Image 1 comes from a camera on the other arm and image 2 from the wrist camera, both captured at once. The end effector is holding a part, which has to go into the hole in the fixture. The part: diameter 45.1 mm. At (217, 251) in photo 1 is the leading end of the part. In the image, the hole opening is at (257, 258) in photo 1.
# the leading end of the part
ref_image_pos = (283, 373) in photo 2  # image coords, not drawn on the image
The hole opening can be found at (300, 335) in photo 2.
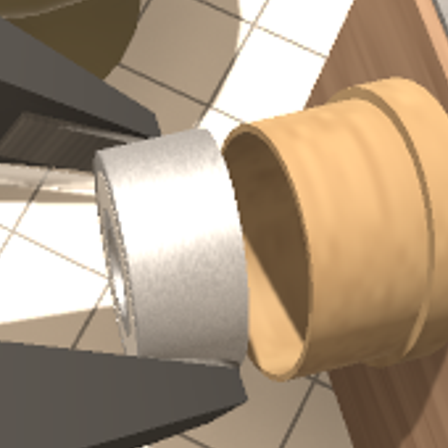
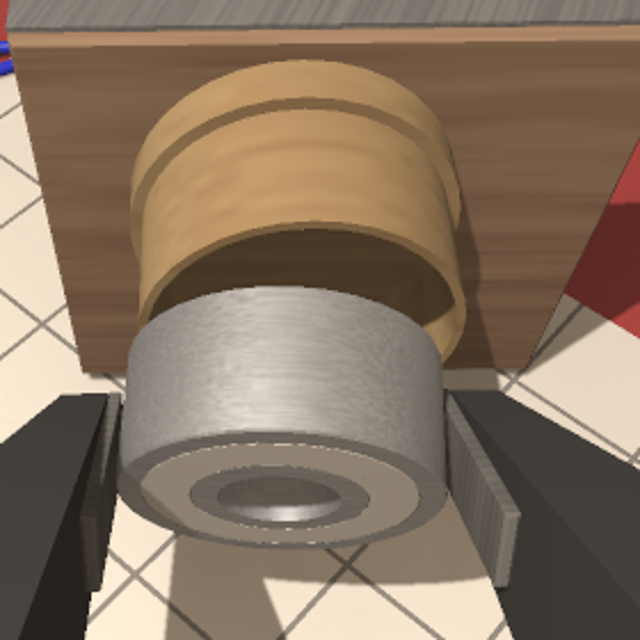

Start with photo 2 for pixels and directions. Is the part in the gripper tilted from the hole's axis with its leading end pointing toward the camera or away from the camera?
toward
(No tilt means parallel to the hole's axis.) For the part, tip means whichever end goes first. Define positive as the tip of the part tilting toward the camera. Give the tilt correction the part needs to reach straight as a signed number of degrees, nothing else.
-6
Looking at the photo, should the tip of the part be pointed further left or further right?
It should be pointed further left.
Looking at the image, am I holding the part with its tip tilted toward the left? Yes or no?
No
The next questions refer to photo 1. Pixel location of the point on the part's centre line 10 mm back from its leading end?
(166, 263)
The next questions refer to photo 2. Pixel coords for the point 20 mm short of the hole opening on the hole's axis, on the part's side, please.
(307, 451)
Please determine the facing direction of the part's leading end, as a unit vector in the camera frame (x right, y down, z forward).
[0.06, -0.92, 0.40]
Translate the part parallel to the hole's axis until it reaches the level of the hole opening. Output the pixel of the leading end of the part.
(280, 332)
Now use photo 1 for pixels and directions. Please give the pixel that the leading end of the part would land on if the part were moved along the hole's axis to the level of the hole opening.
(253, 243)
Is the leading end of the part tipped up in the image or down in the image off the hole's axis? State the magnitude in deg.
1° down
